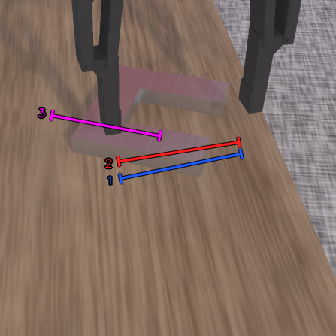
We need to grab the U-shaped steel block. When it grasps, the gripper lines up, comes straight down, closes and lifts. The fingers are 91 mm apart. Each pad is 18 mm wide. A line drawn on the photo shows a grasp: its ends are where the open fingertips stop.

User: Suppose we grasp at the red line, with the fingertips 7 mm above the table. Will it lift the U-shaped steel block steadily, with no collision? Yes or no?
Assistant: No
